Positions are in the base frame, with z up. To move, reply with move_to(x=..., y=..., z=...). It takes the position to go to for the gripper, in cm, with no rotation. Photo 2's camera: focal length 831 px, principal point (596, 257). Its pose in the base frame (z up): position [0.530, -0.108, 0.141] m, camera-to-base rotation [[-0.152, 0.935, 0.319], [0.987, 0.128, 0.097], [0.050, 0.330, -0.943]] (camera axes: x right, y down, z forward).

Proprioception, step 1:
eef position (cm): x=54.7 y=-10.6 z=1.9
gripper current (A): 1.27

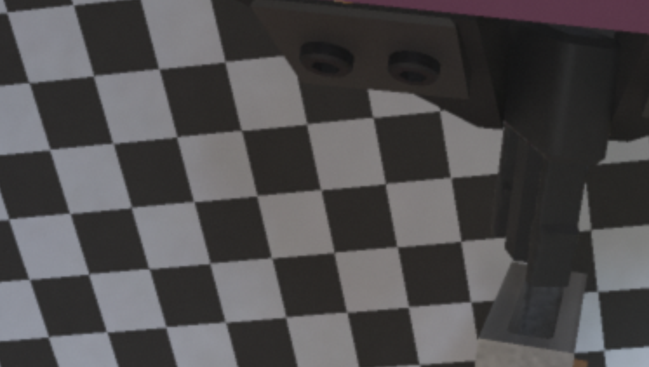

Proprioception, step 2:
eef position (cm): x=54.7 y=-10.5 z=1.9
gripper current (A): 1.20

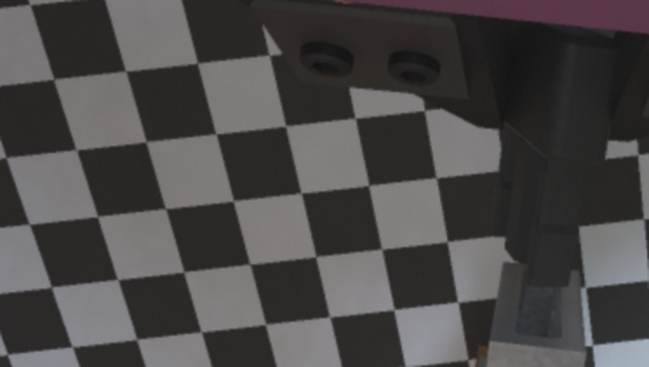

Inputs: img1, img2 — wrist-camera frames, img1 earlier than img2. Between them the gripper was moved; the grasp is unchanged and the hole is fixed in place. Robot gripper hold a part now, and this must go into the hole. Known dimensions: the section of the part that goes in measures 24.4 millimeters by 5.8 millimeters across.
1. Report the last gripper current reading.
1.20 A
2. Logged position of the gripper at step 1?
x=54.7 y=-10.6 z=1.9
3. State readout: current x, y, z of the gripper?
x=54.7 y=-10.5 z=1.9
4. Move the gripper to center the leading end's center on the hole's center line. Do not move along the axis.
move_to(x=54.7, y=-10.2, z=2.0)
